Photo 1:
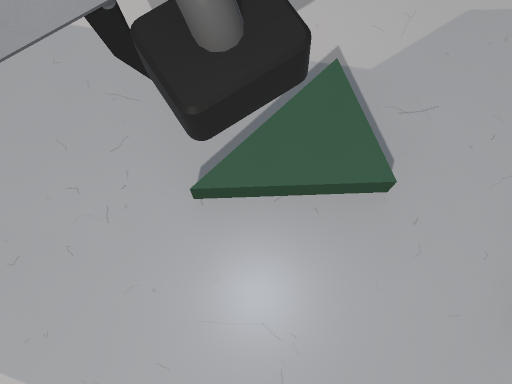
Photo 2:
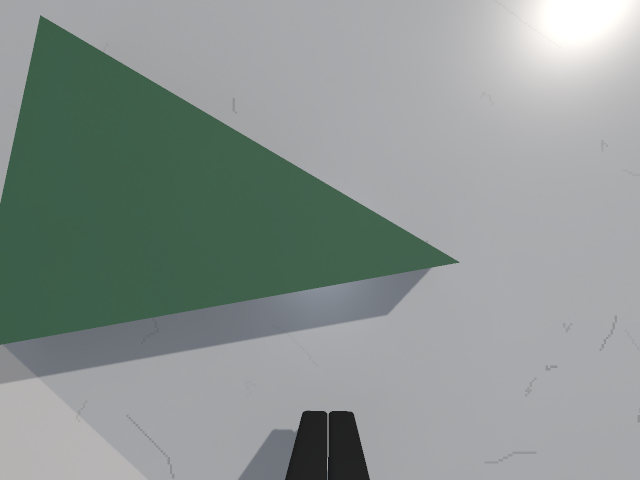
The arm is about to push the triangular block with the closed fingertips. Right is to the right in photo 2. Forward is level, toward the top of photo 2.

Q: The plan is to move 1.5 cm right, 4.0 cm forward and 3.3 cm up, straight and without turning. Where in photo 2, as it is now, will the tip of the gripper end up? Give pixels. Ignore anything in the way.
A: (434, 237)

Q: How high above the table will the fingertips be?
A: 4.4 cm

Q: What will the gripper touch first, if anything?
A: Nothing

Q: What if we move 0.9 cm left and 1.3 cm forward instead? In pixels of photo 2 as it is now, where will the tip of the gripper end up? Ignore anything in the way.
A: (280, 381)

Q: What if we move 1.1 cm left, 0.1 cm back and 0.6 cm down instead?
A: (276, 438)

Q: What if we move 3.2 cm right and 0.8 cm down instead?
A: (474, 433)
